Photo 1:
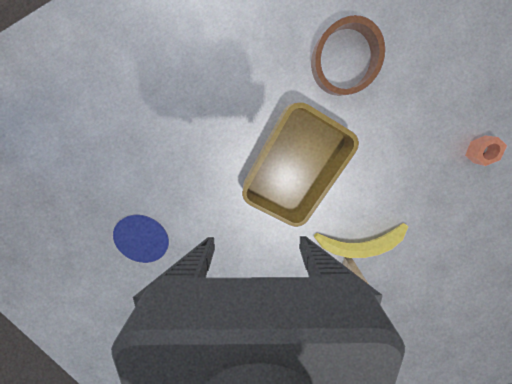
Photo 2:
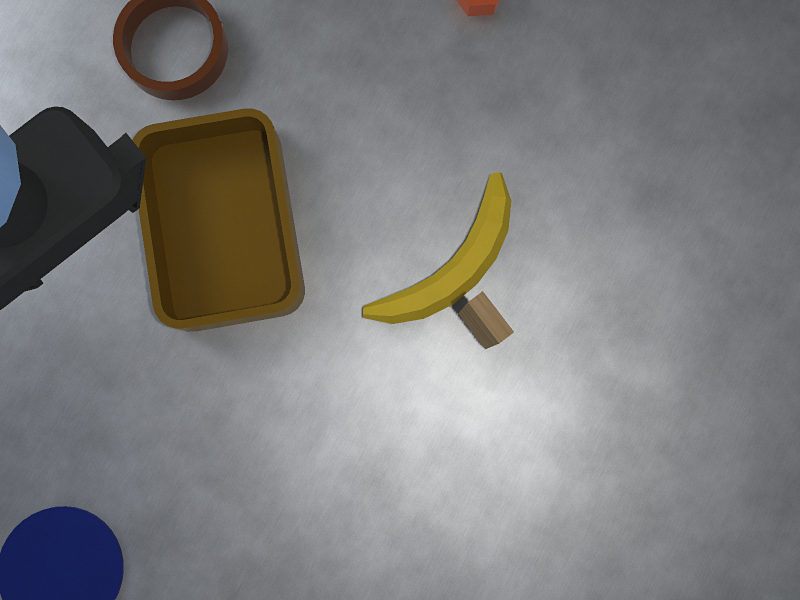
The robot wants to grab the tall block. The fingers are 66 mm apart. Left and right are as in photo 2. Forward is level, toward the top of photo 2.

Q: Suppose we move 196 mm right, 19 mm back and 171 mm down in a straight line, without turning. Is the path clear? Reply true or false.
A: true
